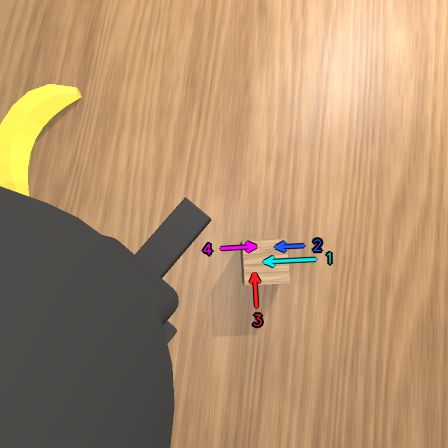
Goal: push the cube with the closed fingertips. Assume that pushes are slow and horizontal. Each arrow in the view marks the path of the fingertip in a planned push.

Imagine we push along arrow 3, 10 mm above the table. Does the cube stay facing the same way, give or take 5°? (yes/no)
no
